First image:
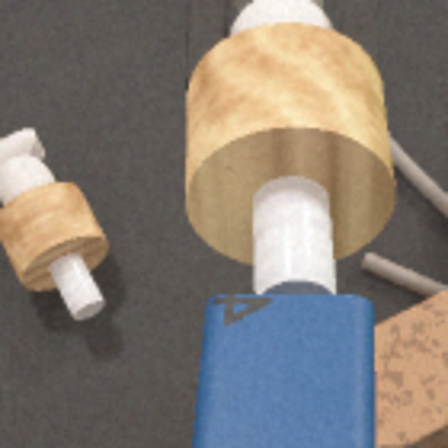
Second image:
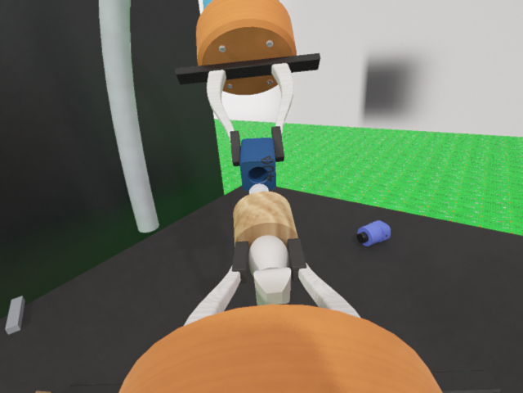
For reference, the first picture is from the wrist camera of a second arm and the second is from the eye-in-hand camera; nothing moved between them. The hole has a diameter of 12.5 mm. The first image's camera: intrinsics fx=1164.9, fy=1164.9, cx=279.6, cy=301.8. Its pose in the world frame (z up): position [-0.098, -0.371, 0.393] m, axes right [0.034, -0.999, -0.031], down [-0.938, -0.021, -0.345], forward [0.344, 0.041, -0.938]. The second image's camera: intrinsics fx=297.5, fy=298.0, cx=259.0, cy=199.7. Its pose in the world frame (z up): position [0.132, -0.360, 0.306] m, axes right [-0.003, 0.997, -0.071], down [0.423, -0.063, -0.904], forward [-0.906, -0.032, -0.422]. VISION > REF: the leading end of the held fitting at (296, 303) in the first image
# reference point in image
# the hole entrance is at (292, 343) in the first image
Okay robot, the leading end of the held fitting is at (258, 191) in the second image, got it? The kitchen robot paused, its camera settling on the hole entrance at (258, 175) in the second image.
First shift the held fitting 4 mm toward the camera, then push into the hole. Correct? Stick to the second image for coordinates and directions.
Not yet. Swing the held fitting's rear end 4 degrees left, pivoting on its tip. Then make that move, and guide it straight in.
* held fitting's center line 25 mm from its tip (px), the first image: (289, 179)
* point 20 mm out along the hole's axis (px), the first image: (297, 234)
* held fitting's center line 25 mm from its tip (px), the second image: (262, 219)
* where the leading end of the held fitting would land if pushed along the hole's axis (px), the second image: (258, 180)
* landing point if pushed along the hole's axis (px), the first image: (293, 361)
